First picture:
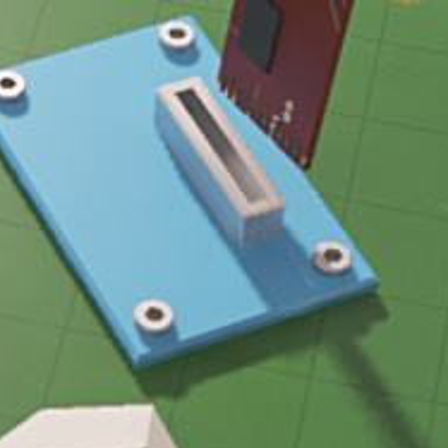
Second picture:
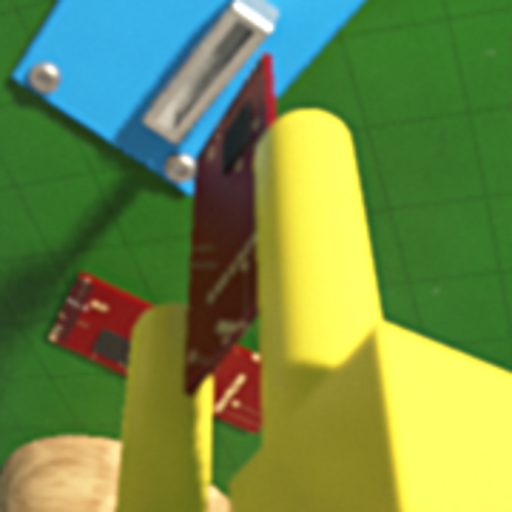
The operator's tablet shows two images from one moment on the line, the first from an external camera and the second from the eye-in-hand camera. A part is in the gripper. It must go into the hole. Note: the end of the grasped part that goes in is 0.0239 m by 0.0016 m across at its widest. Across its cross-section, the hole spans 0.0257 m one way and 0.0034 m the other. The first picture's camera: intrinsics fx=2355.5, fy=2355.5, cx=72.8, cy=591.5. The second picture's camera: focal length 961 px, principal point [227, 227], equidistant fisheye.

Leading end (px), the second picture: [232, 107]
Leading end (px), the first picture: [261, 128]
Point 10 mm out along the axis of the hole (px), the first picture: [227, 96]
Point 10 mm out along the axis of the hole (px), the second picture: [189, 109]
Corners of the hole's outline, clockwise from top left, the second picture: [237, 19], [255, 31], [172, 132], [156, 121]
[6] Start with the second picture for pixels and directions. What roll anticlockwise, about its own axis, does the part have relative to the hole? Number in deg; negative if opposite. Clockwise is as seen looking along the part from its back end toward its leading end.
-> 5
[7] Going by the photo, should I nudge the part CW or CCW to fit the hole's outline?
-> Nudge it 5° CW.
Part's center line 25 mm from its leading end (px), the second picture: [232, 196]
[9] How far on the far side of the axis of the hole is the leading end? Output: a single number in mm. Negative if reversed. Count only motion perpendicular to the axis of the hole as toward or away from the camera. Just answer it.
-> 2.2
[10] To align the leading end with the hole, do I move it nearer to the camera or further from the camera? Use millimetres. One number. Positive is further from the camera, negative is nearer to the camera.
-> -2.2
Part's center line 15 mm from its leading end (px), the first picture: [281, 44]
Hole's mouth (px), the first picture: [220, 144]
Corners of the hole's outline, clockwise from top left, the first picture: [173, 92], [192, 86], [269, 197], [249, 203]
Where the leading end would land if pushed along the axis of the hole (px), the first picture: [260, 134]
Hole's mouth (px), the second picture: [203, 78]
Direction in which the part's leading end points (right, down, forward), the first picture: [-0.14, 0.69, 0.71]
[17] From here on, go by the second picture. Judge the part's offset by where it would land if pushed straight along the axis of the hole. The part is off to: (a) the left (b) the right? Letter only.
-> b
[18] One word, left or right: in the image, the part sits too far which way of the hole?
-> right
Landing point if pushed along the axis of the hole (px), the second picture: [234, 102]
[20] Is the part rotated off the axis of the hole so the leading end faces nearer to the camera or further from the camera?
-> Further
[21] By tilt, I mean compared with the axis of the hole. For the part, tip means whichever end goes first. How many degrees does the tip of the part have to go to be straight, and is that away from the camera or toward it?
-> 4°, toward the camera
